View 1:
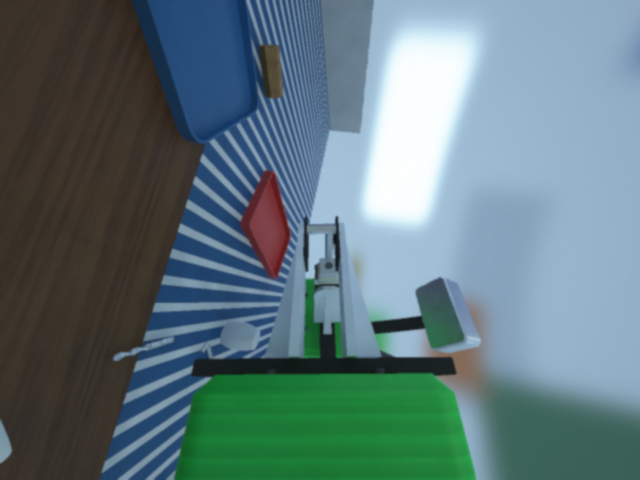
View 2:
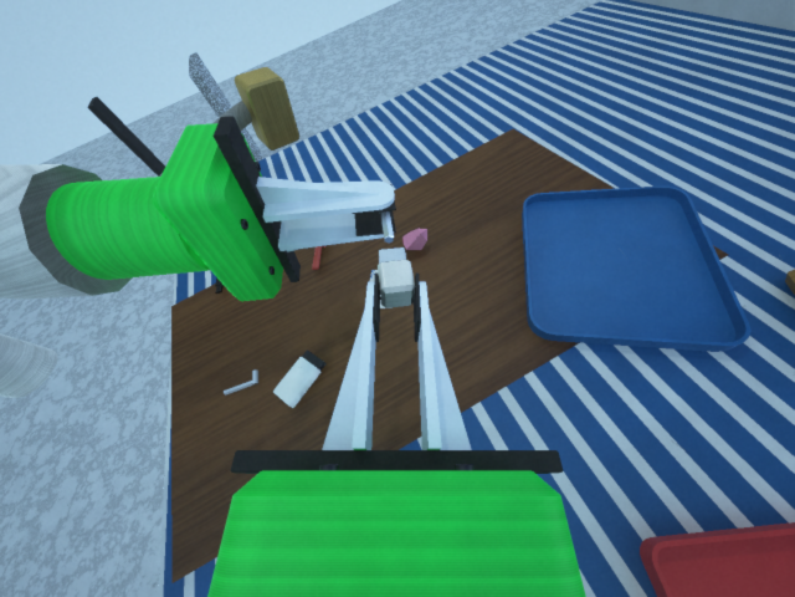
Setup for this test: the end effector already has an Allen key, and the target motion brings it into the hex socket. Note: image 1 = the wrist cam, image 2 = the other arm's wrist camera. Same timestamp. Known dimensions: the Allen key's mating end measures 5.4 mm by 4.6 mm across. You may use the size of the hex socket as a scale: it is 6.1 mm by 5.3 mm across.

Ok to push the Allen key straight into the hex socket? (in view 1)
Yes. It's lined up and straight, so slide it straight in.
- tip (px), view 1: (328, 257)
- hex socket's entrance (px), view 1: (328, 265)
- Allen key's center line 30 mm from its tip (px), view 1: (330, 232)
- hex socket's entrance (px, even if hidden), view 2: (391, 257)
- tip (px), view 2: (389, 239)
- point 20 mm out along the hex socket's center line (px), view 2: (386, 227)
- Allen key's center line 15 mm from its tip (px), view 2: (385, 218)
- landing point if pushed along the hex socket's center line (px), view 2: (392, 257)
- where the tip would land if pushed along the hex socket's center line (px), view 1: (328, 265)
